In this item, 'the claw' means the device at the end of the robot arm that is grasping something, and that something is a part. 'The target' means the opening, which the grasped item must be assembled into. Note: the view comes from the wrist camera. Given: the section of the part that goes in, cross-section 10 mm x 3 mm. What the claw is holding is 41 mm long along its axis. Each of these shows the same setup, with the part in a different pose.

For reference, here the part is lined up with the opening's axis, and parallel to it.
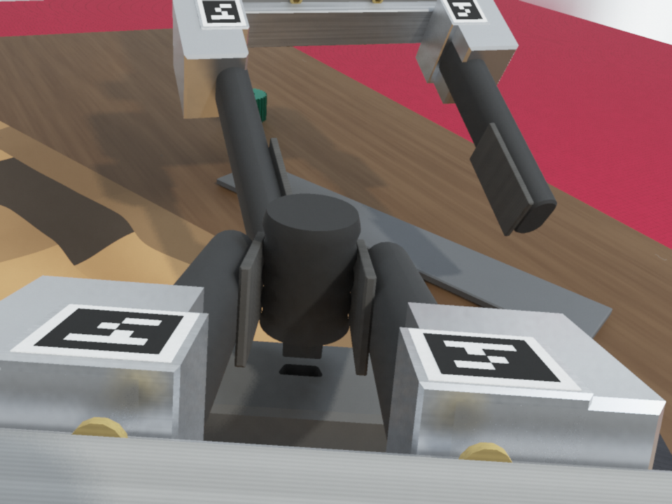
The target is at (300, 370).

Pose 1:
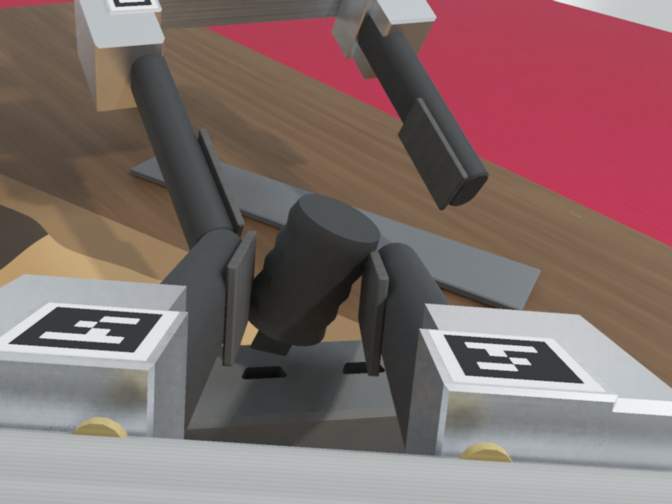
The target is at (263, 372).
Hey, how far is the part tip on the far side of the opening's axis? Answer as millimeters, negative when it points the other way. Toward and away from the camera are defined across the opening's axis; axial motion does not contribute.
3.7
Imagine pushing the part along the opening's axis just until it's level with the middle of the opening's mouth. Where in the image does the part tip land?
(266, 362)

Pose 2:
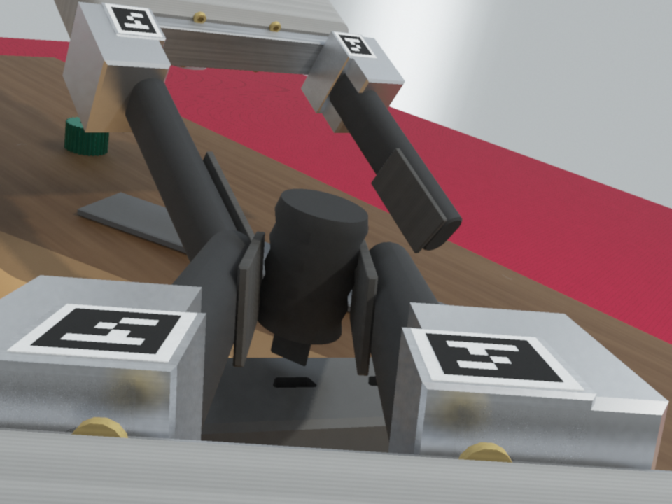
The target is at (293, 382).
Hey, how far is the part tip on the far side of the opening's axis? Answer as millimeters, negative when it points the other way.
4.3
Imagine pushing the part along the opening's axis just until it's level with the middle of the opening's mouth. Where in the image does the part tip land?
(286, 370)

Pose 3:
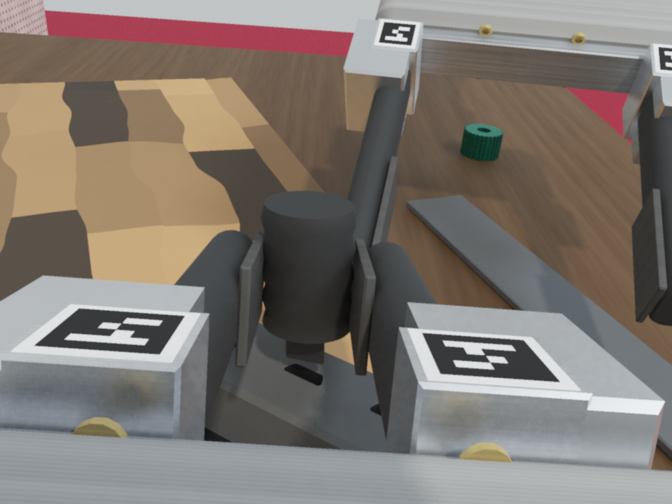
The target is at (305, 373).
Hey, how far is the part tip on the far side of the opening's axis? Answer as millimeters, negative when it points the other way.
-2.3
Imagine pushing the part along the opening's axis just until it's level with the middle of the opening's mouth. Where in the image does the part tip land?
(305, 379)

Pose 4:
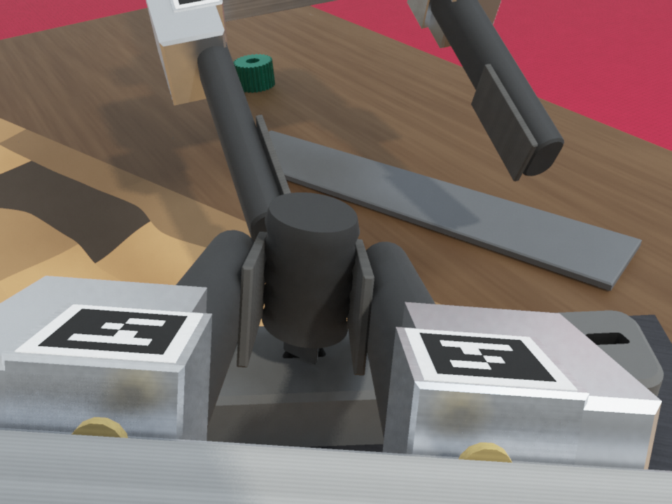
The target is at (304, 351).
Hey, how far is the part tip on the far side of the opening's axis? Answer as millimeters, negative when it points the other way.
-2.1
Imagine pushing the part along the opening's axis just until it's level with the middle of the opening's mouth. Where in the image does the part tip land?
(302, 357)

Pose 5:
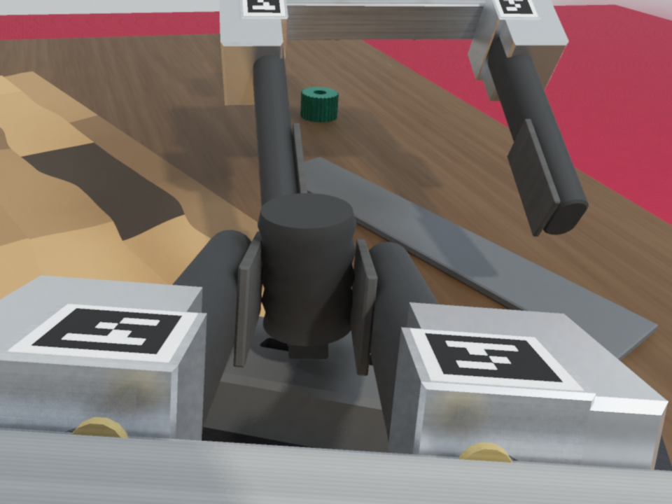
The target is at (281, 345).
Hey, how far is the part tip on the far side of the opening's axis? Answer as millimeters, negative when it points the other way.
-5.9
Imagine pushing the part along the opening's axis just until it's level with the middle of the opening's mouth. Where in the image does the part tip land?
(308, 360)

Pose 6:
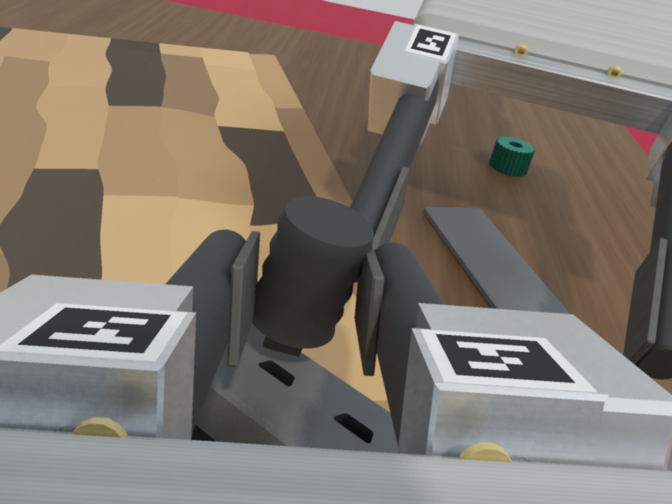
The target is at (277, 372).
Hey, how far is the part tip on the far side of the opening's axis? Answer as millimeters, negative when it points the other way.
0.2
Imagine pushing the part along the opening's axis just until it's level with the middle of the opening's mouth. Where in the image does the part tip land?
(277, 371)

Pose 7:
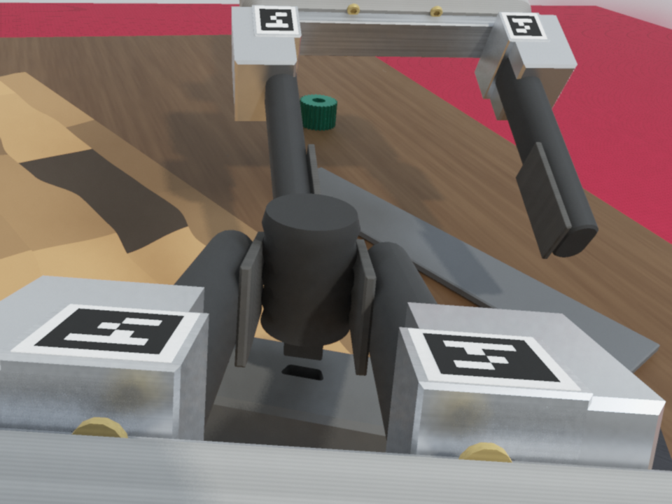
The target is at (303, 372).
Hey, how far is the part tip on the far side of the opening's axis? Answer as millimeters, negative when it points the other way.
-2.3
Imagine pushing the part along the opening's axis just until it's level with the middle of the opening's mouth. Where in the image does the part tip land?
(301, 378)
